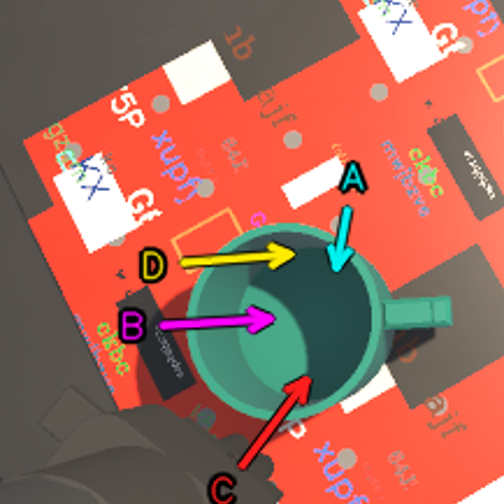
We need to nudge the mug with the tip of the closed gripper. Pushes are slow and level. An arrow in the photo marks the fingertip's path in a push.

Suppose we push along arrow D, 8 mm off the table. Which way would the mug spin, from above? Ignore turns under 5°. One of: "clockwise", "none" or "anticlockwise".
clockwise
